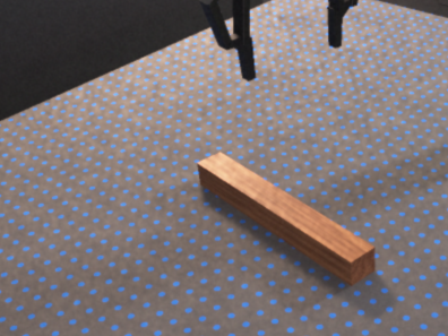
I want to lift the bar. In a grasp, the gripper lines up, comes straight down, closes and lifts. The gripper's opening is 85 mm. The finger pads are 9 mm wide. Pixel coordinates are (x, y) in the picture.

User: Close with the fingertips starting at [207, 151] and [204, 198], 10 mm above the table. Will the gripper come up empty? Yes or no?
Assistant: Yes
